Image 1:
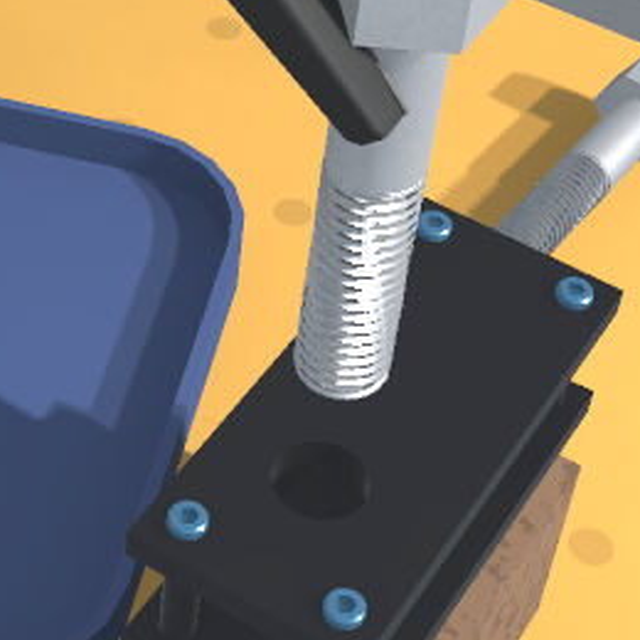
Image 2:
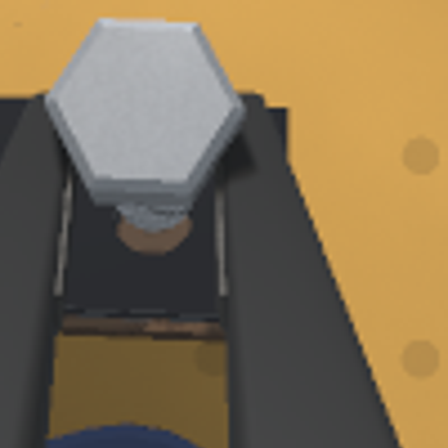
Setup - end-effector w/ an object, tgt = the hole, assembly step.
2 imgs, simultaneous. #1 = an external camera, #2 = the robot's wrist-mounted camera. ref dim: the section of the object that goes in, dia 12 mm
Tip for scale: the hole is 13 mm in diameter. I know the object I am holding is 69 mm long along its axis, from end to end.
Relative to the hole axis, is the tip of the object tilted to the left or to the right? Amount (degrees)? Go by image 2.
0 degrees
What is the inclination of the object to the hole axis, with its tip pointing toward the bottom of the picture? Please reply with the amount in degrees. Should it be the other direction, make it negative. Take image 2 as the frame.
0
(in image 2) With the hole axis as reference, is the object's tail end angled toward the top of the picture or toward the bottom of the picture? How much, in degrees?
0 degrees
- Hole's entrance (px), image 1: (320, 480)
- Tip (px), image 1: (340, 365)
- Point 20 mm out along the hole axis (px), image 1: (337, 378)
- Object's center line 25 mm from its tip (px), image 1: (366, 218)
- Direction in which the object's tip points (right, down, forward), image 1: [-0.07, 0.73, 0.68]
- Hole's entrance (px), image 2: (152, 213)
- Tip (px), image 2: (154, 192)
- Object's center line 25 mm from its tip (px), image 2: (151, 166)
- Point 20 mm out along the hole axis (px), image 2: (150, 198)
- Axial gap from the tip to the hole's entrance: 23 mm
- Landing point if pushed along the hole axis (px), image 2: (156, 211)
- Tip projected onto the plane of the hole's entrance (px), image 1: (321, 484)
